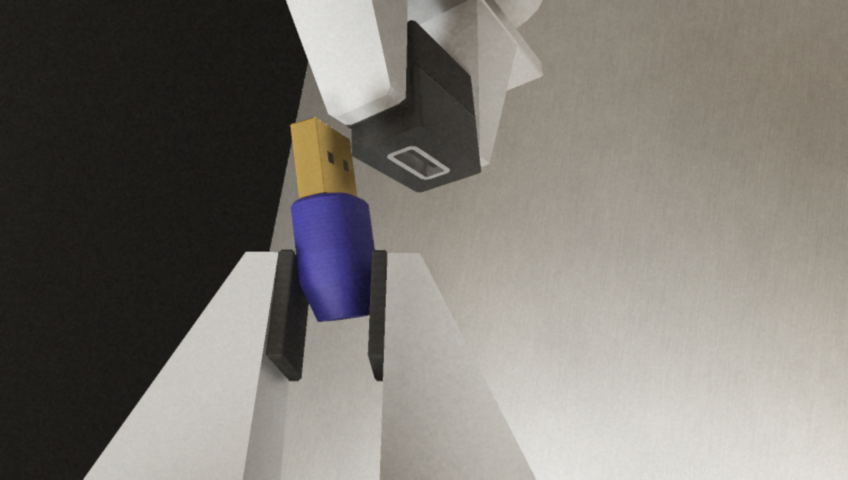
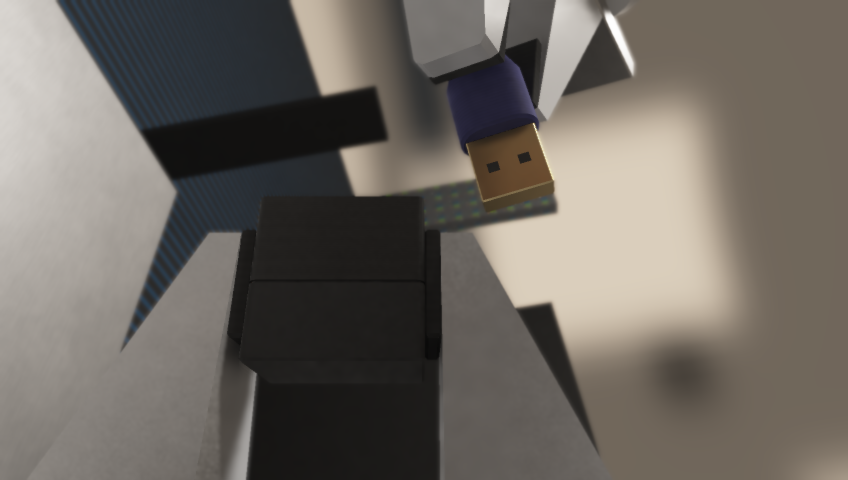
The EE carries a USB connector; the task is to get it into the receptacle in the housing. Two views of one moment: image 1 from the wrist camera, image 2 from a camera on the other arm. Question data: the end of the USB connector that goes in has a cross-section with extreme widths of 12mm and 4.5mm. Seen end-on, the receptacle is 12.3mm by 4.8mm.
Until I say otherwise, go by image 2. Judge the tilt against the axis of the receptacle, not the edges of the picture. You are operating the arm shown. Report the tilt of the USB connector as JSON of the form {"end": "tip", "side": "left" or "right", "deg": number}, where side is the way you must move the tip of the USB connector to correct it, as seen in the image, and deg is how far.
{"end": "tip", "side": "left", "deg": 11.2}

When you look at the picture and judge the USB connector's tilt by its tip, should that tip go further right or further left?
The tip should go further left.

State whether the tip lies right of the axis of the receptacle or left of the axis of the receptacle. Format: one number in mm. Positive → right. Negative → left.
27.6

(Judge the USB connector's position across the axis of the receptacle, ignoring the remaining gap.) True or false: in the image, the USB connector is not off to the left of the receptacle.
True

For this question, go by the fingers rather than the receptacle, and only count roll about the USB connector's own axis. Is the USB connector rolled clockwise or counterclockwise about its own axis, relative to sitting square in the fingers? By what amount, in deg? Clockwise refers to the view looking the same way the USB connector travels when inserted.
19.0° counterclockwise

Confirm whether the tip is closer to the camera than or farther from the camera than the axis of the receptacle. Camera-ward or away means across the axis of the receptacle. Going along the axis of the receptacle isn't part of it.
farther

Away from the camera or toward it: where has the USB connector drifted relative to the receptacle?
Away from it

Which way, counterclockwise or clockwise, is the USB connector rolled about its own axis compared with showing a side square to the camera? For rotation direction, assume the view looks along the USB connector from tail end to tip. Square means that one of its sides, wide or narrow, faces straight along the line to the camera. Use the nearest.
counterclockwise

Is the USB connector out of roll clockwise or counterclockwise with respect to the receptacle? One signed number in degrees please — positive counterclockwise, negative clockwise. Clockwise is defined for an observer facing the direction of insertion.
-14.0

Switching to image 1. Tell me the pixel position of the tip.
x=321, y=131

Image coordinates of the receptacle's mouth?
x=419, y=163

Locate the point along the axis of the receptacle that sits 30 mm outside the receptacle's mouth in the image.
x=429, y=308

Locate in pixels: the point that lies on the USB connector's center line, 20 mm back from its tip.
x=336, y=253

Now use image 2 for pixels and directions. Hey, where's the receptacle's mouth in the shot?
x=348, y=221

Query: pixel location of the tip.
x=519, y=197

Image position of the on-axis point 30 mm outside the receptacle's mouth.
x=358, y=73

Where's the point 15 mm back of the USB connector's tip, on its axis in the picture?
x=496, y=125

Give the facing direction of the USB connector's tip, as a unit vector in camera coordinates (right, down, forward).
[0.19, 0.88, -0.43]

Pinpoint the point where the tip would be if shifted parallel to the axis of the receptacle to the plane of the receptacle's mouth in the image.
x=521, y=224

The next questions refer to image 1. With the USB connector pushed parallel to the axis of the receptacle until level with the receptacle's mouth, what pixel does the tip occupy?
x=321, y=105
